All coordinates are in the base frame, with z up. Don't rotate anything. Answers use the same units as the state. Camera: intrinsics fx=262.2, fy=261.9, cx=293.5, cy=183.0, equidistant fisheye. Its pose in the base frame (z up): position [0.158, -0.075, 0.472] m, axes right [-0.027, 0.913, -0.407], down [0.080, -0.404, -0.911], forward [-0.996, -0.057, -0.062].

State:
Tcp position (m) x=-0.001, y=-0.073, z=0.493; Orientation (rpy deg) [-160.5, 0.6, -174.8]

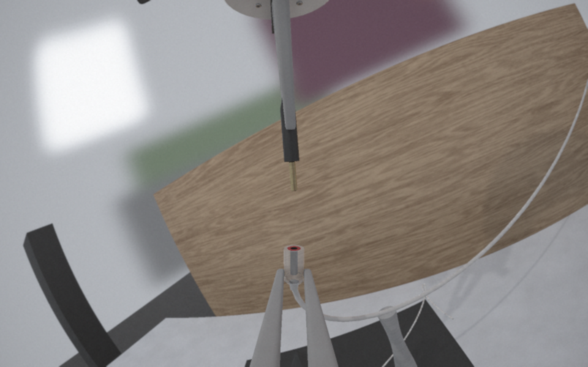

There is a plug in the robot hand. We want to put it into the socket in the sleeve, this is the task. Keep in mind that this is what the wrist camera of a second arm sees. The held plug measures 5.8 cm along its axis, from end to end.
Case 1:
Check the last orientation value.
[-160.5, 0.6, -174.8]
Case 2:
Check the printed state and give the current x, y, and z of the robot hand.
x=-0.001, y=-0.073, z=0.493
